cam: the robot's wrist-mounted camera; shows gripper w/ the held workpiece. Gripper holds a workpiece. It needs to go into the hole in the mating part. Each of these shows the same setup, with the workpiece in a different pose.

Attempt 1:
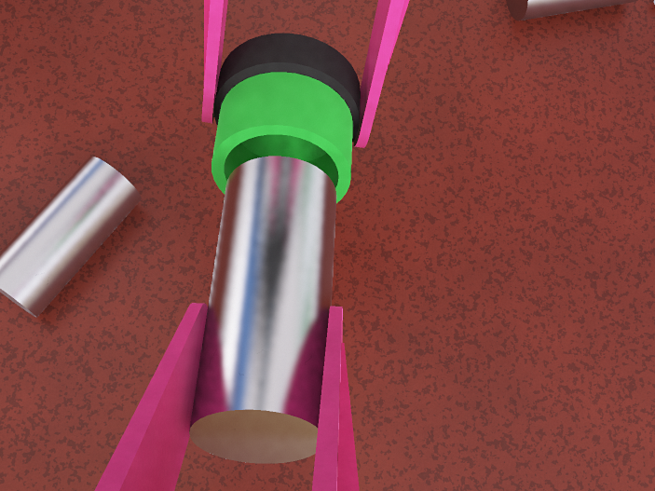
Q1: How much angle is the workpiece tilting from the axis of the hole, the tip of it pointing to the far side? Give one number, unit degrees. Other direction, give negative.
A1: 0

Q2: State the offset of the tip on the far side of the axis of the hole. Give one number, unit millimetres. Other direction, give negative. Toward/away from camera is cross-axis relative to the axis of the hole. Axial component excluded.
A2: -0.2

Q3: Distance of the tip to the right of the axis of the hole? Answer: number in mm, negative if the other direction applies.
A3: 0.4

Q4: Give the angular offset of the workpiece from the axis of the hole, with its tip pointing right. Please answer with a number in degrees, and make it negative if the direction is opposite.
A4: 0

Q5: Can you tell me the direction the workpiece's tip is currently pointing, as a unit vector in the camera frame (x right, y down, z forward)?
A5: [0.01, -0.82, 0.57]

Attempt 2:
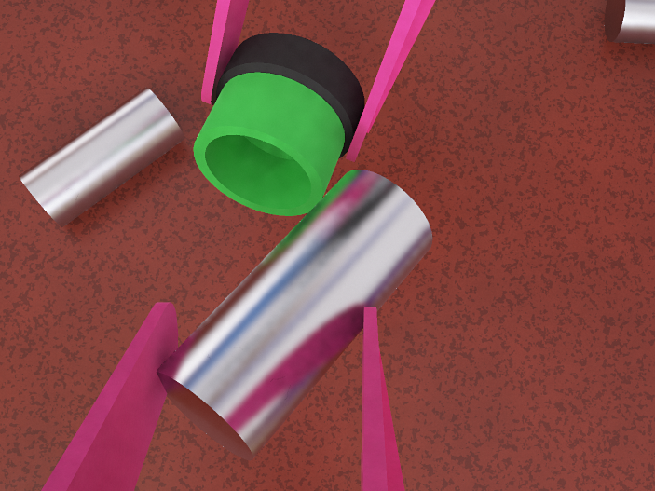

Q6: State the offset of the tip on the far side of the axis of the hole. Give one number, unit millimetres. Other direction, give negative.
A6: -12.0

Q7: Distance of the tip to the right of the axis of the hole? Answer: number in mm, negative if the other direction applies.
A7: 27.9

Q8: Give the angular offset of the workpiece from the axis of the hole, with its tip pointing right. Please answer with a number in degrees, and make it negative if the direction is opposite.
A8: 19

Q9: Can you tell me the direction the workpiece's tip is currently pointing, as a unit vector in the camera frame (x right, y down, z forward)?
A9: [0.59, -0.69, 0.42]

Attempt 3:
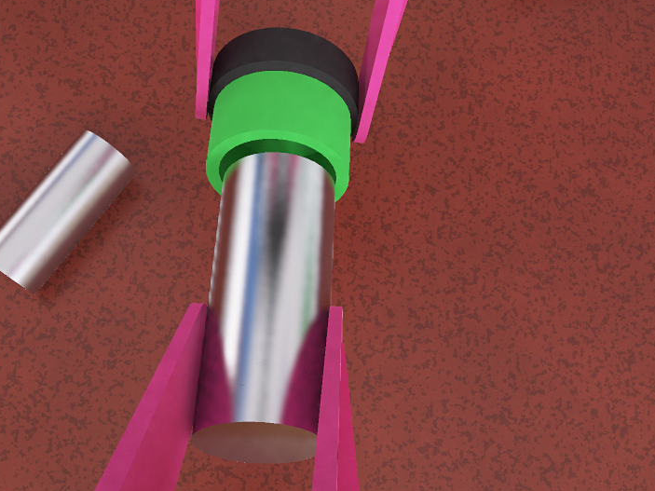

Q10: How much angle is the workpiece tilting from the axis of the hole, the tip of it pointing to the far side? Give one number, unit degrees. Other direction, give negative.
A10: 0

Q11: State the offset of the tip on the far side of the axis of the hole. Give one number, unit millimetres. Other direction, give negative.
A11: -0.1

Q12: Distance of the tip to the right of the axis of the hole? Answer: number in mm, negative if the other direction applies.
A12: 0.5

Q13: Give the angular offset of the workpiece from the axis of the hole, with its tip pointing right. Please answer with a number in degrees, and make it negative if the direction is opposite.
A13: 0

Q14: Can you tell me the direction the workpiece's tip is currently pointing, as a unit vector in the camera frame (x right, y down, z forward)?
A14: [0.00, -0.87, 0.49]

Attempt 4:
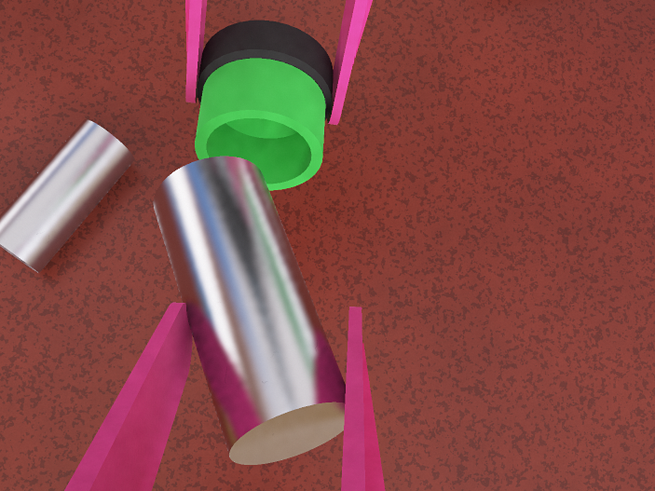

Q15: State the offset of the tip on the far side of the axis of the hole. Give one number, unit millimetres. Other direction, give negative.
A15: -12.0

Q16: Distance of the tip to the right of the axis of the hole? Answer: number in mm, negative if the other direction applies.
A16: -9.4

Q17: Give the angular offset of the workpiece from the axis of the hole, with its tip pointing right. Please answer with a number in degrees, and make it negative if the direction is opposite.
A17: -21

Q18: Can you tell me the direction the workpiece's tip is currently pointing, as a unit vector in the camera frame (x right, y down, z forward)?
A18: [-0.36, -0.81, 0.46]

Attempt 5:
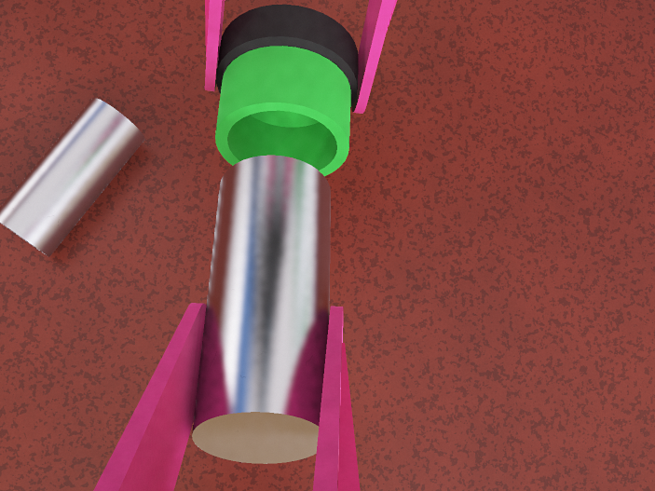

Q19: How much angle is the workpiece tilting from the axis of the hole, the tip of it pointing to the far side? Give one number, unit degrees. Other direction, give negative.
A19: 7

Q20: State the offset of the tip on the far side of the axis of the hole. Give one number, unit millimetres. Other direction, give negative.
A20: -4.6

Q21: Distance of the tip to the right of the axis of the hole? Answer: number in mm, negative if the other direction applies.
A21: -0.7

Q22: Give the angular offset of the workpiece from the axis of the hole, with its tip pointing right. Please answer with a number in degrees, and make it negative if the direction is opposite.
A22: -1

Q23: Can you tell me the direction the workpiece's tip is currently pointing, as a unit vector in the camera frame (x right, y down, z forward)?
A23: [-0.02, -0.83, 0.55]

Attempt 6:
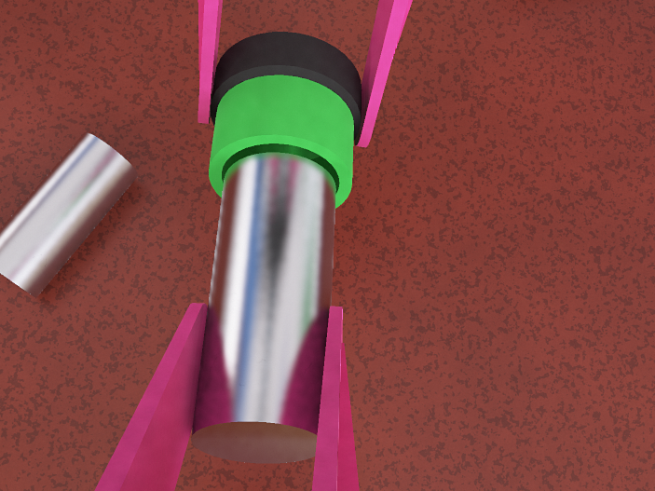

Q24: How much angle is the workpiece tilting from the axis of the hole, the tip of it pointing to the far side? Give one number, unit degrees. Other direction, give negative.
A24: 0

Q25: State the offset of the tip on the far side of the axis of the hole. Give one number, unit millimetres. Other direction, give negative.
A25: 0.0

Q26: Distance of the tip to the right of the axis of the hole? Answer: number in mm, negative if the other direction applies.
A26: 0.0

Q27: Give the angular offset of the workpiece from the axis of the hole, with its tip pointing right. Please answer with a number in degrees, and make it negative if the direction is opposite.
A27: 0

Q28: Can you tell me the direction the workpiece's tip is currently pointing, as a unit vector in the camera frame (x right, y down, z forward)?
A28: [0.01, -0.87, 0.50]

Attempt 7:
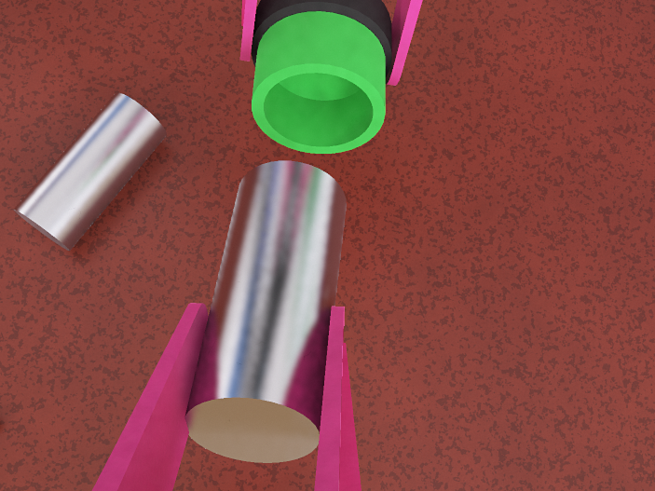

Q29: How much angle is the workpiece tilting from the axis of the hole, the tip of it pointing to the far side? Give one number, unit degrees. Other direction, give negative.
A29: 9

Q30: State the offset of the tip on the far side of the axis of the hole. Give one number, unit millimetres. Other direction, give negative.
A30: 3.5

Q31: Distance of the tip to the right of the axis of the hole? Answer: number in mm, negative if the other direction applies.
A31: -4.4

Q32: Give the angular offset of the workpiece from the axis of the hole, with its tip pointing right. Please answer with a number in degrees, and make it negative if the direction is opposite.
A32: 4

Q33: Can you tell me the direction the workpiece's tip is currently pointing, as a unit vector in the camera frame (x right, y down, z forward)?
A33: [0.06, -0.78, 0.63]
